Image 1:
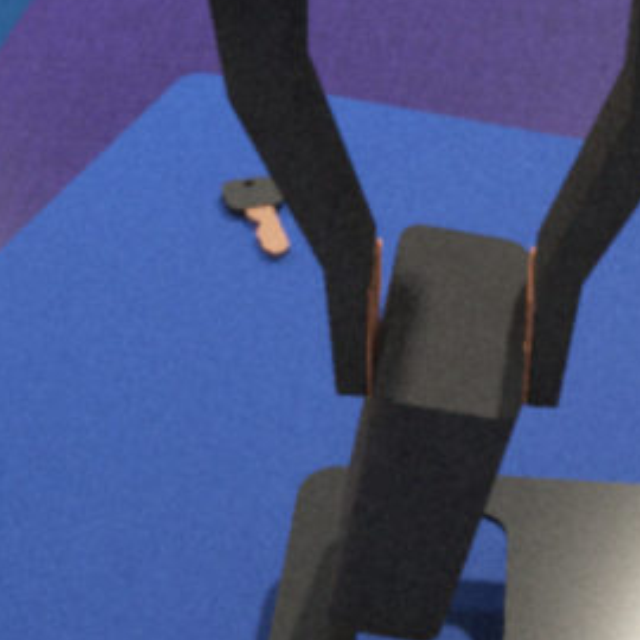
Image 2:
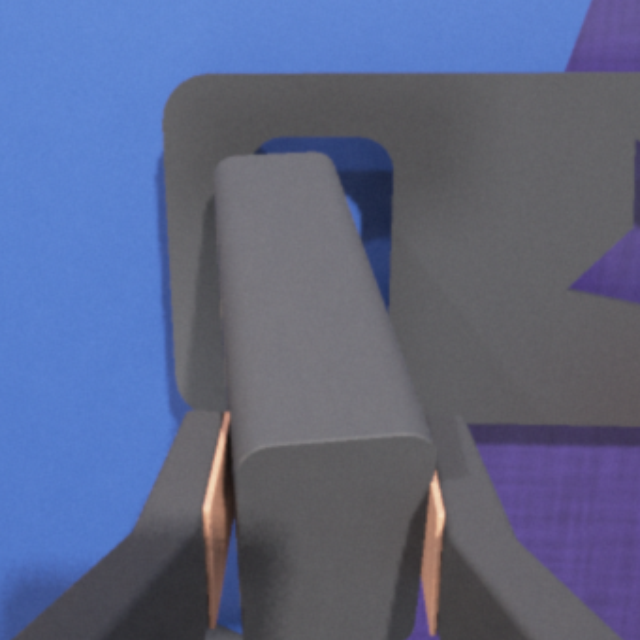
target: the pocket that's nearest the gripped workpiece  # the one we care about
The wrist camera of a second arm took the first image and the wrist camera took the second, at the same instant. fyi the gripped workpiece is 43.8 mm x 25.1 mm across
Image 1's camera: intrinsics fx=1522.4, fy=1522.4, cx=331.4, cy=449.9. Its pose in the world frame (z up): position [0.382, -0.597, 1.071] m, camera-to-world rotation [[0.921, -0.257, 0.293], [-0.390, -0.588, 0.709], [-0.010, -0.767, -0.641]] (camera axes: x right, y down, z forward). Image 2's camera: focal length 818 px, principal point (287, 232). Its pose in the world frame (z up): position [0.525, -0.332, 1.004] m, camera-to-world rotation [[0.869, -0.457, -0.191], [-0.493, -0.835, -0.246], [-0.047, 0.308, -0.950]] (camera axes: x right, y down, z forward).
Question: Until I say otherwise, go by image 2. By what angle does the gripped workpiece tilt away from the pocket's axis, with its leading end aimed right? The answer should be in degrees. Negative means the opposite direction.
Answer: -10

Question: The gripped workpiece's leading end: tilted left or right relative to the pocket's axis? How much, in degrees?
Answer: Left, 10°

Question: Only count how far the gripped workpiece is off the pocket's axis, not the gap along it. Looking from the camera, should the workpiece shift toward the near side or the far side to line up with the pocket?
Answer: Far side

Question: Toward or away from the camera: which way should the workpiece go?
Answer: Away from the camera

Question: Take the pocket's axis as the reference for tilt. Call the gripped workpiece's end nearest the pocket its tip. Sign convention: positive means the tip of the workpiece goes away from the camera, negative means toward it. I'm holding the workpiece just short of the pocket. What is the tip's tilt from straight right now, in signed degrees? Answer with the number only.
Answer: -12

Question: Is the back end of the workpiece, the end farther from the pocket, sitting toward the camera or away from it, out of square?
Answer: Away from it

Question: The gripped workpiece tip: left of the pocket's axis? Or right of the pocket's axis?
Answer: Left

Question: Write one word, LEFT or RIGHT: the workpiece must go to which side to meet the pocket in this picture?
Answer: RIGHT
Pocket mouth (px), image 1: (434, 584)
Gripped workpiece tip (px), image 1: (392, 551)
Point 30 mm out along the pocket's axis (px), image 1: (439, 482)
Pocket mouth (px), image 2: (320, 247)
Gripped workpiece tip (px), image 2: (275, 245)
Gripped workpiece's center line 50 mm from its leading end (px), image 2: (304, 405)
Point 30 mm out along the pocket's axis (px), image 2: (319, 299)
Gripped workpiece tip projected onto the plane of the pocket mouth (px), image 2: (276, 236)
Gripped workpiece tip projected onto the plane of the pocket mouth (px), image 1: (391, 572)

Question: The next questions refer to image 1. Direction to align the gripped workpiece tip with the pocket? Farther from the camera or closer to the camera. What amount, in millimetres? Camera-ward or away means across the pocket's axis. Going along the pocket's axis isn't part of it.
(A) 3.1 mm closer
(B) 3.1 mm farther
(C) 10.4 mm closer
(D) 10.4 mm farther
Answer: A

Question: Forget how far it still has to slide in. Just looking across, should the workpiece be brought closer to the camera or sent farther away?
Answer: closer
